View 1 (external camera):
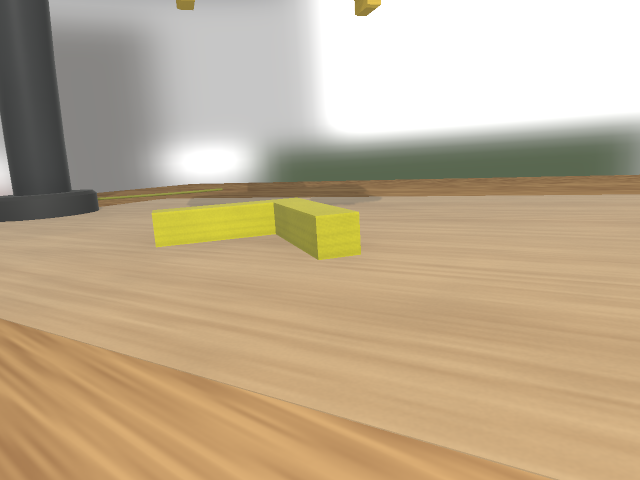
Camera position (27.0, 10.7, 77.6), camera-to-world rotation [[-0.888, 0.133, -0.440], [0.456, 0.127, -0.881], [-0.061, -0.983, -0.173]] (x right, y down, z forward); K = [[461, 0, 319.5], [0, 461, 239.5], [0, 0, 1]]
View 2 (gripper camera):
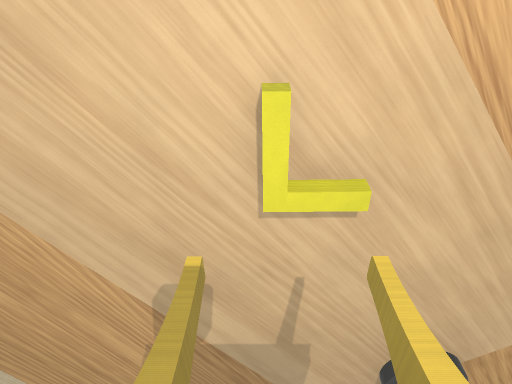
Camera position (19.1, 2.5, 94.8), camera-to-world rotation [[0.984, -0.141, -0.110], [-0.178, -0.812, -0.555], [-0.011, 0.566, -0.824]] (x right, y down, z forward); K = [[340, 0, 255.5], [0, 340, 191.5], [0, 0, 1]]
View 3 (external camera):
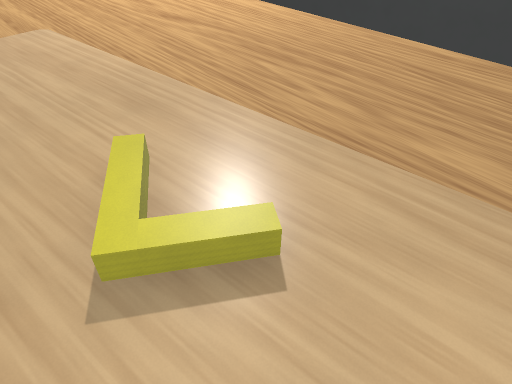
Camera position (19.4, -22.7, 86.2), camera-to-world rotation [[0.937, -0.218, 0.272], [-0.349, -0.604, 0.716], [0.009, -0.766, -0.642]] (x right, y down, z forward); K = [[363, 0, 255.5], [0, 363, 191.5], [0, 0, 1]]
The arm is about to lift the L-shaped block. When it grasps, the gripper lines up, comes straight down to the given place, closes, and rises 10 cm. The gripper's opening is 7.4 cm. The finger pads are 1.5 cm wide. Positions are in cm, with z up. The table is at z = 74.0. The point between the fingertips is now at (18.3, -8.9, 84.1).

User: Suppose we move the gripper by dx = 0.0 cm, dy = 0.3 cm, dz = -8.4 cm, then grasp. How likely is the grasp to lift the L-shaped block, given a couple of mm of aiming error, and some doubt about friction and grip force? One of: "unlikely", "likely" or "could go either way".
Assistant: could go either way

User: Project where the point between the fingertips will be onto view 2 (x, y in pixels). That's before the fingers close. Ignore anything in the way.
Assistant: (277, 165)

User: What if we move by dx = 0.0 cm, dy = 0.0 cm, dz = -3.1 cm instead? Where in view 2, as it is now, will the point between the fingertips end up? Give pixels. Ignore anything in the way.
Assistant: (282, 221)

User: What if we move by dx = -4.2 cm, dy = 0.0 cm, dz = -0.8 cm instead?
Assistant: (199, 263)

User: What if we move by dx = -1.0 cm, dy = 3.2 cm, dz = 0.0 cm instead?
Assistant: (250, 213)

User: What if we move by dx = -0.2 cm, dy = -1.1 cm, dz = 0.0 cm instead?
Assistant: (284, 283)
